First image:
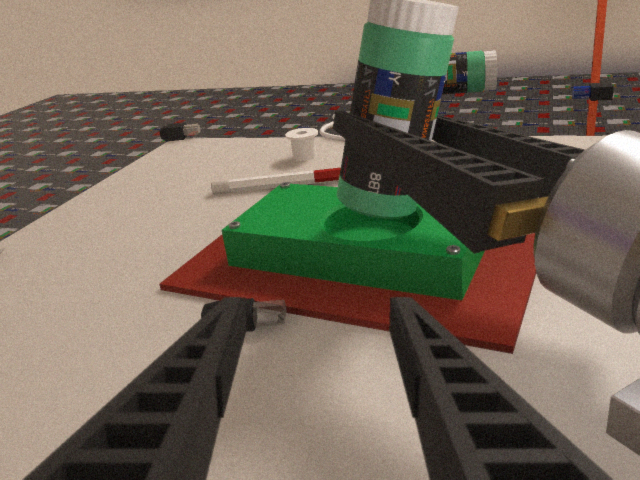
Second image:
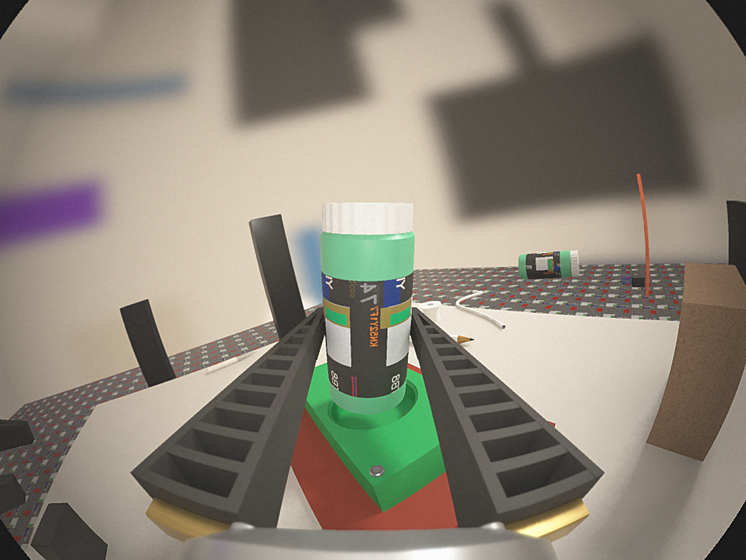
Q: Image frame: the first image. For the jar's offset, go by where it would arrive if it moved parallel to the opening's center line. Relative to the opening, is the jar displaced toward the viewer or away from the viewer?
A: Toward the viewer
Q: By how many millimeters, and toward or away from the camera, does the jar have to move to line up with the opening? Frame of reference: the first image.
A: 5 mm away from the camera.
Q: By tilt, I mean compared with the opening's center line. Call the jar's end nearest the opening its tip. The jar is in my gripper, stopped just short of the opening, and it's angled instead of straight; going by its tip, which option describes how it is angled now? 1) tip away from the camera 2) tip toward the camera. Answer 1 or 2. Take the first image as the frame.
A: 2
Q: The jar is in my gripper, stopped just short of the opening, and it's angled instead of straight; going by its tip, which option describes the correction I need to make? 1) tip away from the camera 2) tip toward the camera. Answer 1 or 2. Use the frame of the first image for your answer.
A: 1
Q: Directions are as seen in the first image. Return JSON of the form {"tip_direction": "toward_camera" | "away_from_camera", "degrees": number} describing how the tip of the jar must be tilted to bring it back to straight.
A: {"tip_direction": "away_from_camera", "degrees": 2.1}
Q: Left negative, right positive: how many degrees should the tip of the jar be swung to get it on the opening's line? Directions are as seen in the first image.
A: 14.2°
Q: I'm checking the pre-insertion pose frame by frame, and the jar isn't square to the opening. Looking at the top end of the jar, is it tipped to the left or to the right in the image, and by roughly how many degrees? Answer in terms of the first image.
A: To the right, about 14.2°
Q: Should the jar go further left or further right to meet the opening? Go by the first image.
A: left
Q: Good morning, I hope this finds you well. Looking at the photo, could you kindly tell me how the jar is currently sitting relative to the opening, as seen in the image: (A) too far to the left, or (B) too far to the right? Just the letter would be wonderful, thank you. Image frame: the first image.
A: B
